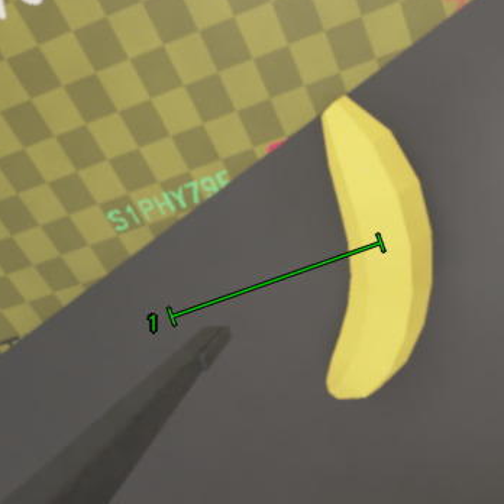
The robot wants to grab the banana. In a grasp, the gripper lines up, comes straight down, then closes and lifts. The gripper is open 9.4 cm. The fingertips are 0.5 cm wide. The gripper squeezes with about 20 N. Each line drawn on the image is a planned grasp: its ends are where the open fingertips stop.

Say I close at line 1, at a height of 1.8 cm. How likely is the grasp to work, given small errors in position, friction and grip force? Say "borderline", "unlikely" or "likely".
unlikely
